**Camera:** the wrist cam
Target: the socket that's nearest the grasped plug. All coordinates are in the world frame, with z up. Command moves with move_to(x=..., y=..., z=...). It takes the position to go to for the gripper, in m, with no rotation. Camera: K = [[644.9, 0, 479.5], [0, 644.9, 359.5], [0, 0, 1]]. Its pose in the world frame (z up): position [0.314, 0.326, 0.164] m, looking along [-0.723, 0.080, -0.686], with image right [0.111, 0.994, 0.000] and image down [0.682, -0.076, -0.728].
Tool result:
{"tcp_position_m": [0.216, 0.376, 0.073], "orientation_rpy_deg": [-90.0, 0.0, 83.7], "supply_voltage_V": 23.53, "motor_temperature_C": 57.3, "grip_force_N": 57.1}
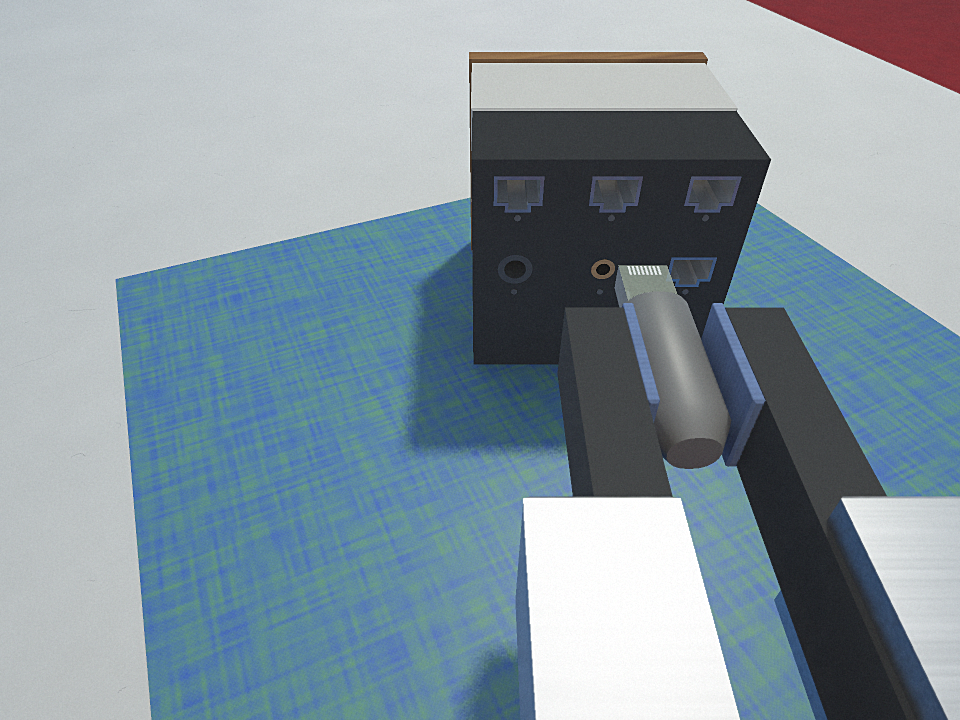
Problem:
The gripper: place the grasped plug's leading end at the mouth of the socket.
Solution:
move_to(x=0.175, y=0.381, z=0.073)
